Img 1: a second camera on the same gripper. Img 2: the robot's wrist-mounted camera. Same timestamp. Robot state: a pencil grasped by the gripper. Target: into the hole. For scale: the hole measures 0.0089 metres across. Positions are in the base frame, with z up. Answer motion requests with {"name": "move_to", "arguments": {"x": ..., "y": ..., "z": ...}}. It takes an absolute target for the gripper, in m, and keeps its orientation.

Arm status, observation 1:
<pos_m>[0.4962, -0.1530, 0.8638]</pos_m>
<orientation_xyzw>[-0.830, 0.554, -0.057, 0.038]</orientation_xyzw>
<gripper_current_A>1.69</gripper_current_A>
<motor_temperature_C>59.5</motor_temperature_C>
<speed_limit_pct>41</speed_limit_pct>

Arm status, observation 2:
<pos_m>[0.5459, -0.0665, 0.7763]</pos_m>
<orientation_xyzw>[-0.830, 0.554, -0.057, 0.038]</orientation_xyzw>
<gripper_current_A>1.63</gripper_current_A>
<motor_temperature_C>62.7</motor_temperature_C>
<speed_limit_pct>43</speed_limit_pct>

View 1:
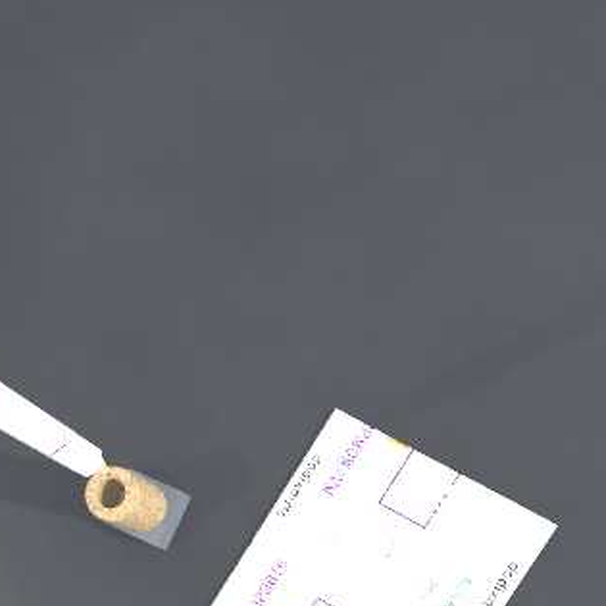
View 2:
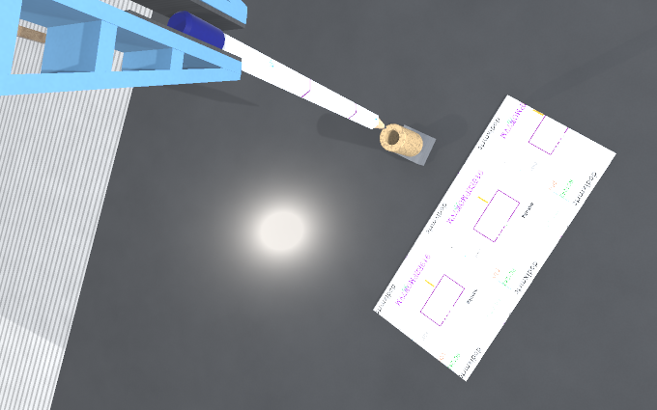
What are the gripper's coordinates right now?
[0.5459, -0.0665, 0.7763]

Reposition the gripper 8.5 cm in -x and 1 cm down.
{"name": "move_to", "arguments": {"x": 0.4609, "y": -0.0665, "z": 0.7663}}

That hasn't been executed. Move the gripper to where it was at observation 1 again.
{"name": "move_to", "arguments": {"x": 0.4962, "y": -0.1530, "z": 0.8638}}

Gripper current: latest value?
1.63 A
